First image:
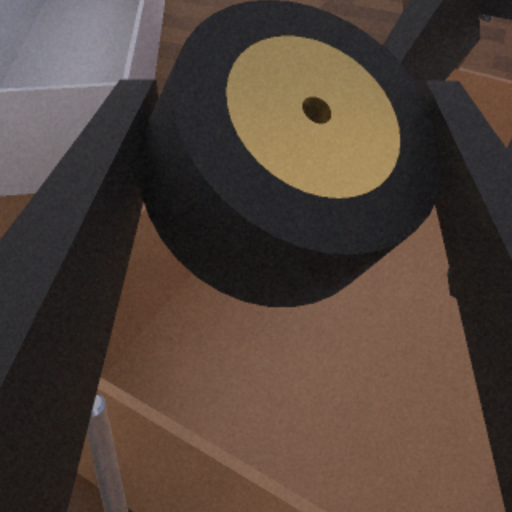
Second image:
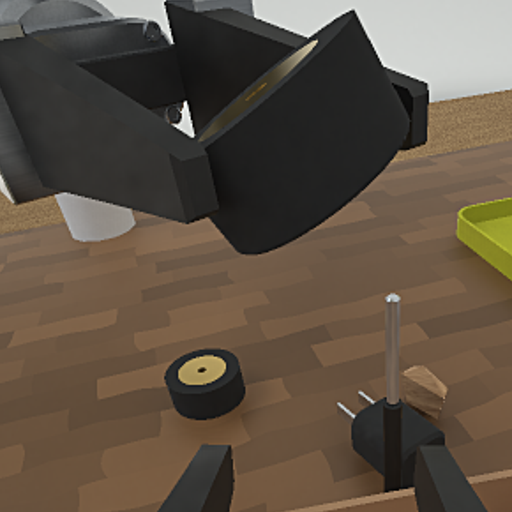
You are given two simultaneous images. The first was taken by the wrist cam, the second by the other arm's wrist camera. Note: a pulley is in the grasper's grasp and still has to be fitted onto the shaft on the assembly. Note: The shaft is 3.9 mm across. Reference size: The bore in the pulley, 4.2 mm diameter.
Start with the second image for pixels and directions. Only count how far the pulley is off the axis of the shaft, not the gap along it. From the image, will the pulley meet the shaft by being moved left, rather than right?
No
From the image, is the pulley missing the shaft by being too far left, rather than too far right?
Yes
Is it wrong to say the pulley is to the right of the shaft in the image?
Yes
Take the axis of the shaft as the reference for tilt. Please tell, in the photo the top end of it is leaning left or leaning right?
left
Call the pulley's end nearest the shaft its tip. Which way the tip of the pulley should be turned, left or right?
It should be turned to the left.
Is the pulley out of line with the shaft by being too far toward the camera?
Yes
